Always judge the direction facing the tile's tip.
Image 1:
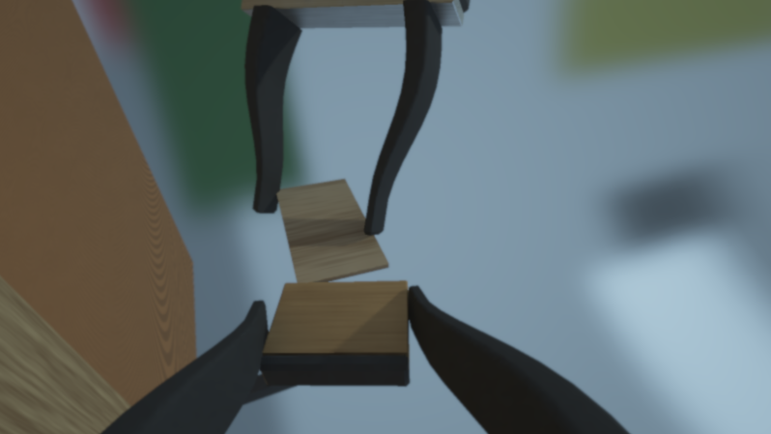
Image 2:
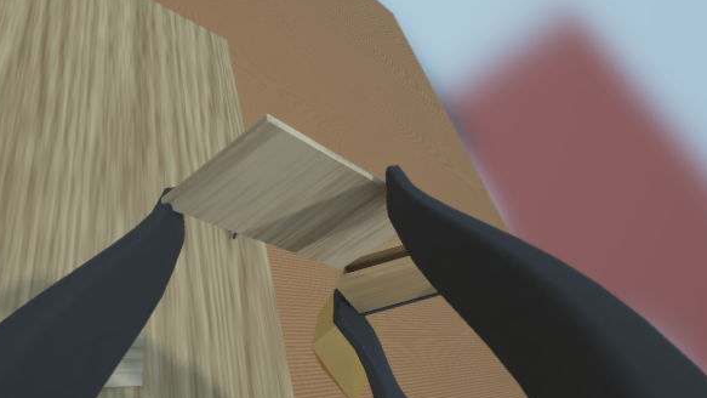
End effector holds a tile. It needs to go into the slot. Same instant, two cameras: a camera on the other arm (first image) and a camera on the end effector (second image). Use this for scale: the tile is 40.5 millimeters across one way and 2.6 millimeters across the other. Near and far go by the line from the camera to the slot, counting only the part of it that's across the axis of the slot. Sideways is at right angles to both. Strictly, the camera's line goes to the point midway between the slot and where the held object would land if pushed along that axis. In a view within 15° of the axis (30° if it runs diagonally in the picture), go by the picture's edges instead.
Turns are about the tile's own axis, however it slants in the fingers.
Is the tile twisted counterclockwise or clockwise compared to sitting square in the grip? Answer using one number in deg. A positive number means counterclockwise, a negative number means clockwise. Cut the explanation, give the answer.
-7
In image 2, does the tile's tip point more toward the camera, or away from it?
away
